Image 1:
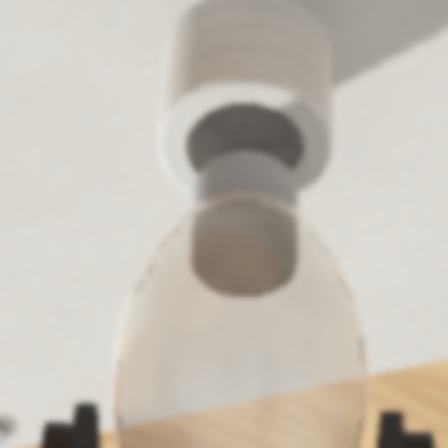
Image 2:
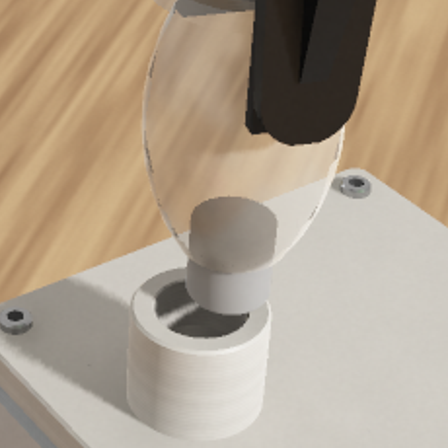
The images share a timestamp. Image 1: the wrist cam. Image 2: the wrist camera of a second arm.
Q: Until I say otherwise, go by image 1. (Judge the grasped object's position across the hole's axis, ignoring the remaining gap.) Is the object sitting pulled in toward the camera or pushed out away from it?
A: Pushed out away from the camera, 3 mm.

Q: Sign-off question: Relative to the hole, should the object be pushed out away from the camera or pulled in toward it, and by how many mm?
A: In toward the camera, 3 mm

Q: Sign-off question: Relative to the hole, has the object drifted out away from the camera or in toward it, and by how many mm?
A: Out away from the camera, 3 mm
